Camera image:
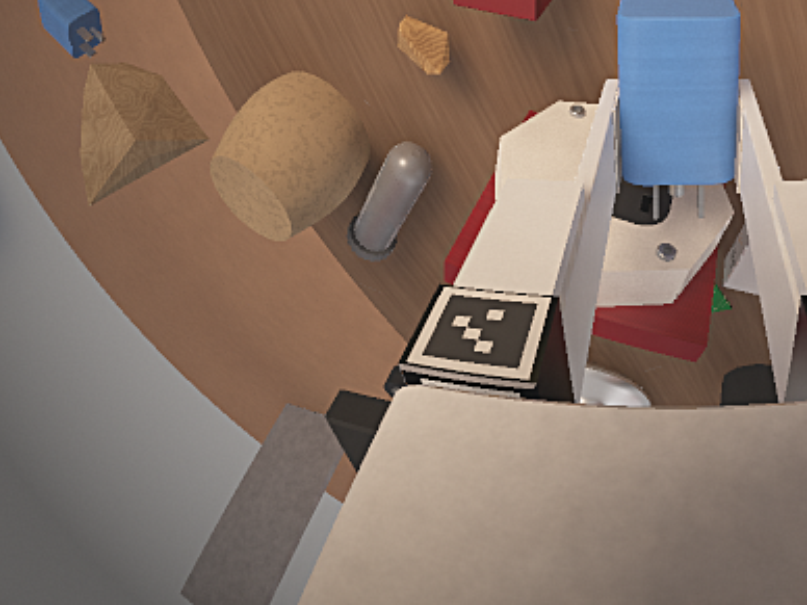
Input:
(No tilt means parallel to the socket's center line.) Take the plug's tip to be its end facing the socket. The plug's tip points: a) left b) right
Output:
b

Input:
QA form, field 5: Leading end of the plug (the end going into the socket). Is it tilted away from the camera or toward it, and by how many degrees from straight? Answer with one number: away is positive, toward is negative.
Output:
-11°

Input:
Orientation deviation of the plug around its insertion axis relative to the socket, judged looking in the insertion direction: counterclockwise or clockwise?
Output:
counterclockwise

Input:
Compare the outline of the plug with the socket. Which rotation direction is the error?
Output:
Counterclockwise

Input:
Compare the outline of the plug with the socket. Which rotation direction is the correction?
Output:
Clockwise

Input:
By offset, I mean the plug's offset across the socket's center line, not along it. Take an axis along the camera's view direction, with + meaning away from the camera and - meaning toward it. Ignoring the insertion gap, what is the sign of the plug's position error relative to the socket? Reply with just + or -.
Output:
-

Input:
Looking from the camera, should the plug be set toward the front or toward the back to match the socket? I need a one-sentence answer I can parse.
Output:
It should be set toward the back.

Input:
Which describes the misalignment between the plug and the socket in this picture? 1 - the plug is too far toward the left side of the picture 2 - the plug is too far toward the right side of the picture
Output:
2

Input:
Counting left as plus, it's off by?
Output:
-15.5 mm
